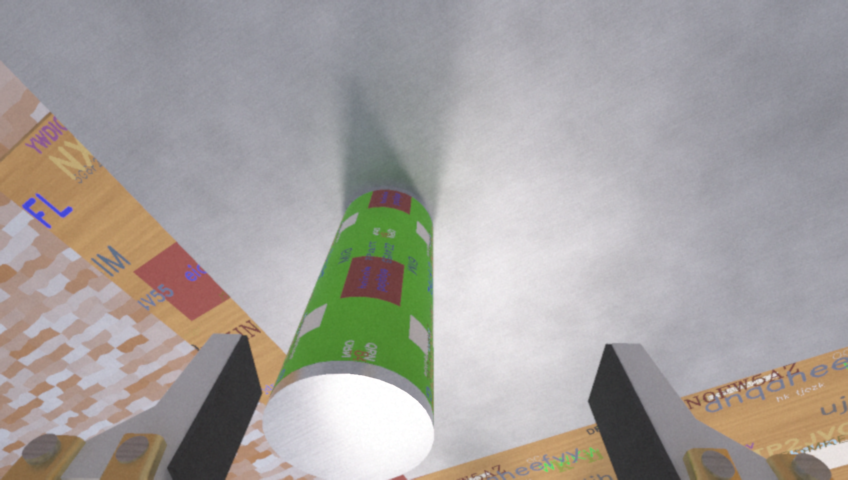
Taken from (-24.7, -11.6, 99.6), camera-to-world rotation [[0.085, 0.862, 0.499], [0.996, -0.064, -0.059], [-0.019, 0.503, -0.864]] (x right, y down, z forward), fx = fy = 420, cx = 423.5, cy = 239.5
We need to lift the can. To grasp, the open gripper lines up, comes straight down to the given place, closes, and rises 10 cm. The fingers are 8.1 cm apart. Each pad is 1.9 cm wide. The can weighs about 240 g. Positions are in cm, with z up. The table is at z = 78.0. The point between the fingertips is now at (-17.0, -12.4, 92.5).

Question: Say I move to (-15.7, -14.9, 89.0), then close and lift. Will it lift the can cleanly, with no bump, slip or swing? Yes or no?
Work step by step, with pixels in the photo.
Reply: Open fingertips: (232, 316) and (477, 322)
Their height above the table: 11.0 cm
Way in: clear.
The fingers overlap it by 2.4 cm from their tips.
They meet a corner or a slope.
That's too steep for friction to hold.
Answer: No

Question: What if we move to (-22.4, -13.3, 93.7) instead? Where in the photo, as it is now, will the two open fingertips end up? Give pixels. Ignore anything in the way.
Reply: (67, 174) and (603, 184)

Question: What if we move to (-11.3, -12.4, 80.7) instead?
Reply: (362, 275) and (509, 279)

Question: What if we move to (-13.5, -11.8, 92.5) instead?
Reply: (310, 452) and (601, 460)

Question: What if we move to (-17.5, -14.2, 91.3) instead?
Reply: (195, 319) and (508, 327)

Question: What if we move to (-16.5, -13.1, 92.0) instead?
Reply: (241, 365) and (558, 372)

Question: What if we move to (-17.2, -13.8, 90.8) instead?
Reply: (223, 315) and (519, 322)

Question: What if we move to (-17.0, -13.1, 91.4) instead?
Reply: (244, 333) and (552, 341)
